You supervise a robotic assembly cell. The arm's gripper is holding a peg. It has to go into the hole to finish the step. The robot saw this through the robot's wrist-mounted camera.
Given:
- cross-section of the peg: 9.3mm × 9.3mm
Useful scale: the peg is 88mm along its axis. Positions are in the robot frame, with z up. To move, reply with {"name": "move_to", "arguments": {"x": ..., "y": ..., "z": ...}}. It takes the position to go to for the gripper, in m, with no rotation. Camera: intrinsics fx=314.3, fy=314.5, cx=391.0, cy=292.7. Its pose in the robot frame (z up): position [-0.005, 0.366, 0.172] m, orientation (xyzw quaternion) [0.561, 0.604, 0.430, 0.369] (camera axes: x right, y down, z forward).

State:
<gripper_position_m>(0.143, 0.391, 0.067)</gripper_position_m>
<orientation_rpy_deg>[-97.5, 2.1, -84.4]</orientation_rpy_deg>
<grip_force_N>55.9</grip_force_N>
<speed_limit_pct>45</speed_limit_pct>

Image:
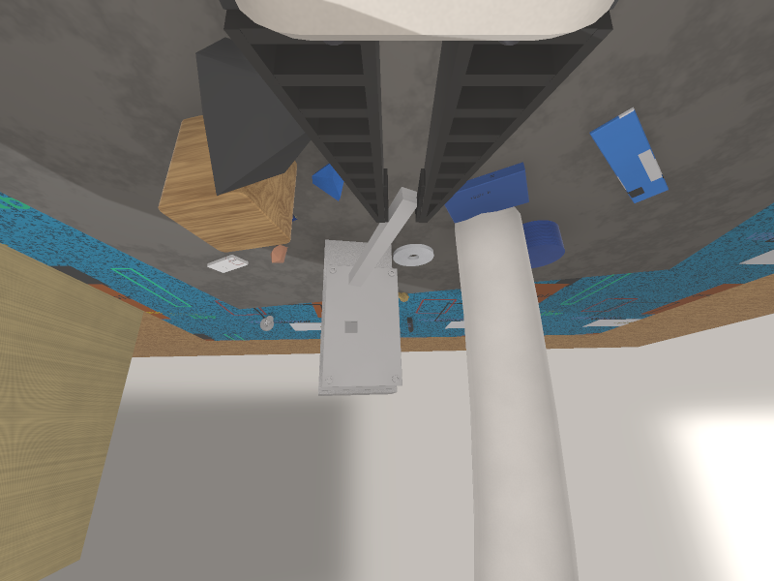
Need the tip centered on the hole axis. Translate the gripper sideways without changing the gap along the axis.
{"name": "move_to", "arguments": {"x": 0.143, "y": 0.392, "z": 0.091}}
